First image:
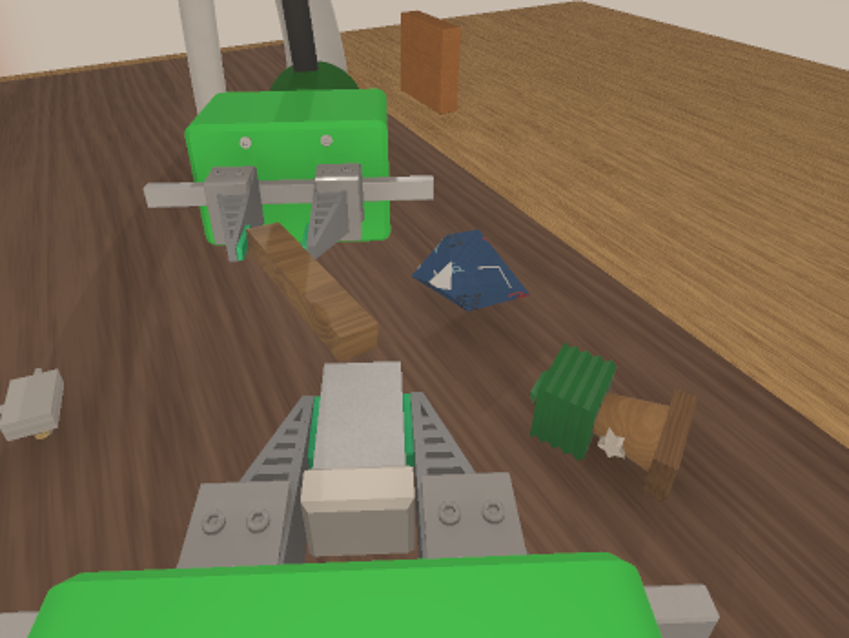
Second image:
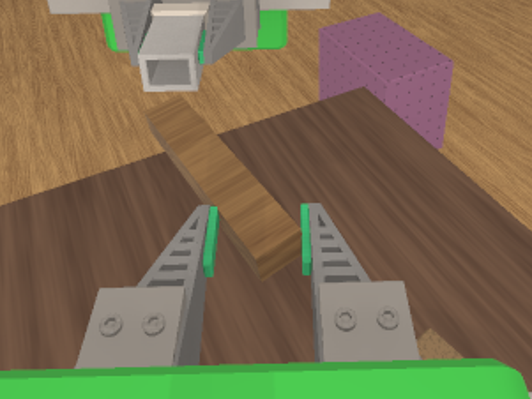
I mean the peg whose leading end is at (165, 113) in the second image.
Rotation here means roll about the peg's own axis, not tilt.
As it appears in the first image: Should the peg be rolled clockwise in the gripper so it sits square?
no
